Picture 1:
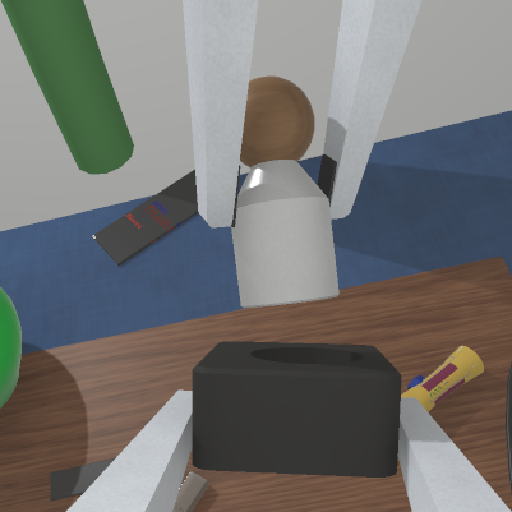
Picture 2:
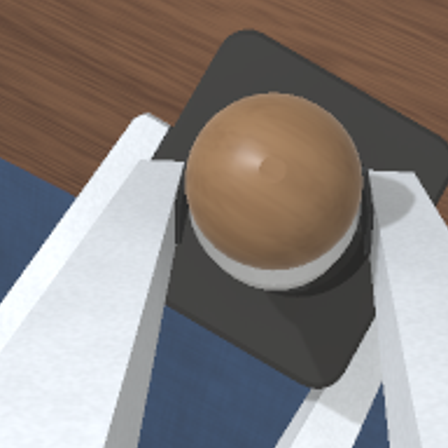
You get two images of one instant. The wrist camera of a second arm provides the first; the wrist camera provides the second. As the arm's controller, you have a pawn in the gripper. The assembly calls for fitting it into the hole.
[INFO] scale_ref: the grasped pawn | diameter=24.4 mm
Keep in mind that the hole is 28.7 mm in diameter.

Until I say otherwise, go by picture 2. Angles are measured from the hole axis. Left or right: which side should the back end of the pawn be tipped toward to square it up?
Right
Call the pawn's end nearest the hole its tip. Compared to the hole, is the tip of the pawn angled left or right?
Right.
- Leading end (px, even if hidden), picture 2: (274, 213)
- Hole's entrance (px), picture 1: (306, 354)
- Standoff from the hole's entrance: 13 mm
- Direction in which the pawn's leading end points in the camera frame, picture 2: [0.08, 0.18, 0.98]
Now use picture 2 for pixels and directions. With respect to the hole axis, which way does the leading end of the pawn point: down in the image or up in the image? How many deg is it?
Down, 5°
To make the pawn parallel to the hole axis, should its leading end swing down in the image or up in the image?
Up
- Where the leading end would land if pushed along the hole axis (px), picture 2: (266, 213)
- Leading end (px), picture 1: (290, 302)
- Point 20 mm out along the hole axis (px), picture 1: (308, 275)
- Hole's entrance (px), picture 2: (296, 213)
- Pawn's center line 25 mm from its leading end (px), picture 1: (278, 200)
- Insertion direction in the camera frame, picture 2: [-0.03, 0.09, 1.00]
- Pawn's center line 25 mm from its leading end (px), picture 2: (274, 196)
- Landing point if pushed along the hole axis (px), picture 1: (288, 355)
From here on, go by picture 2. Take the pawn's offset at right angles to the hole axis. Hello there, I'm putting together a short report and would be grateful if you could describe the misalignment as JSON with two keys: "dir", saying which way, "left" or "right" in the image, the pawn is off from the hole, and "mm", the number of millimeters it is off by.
{"dir": "left", "mm": 5}
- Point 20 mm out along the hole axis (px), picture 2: (312, 213)
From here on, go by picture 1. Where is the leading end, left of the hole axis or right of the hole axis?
Left
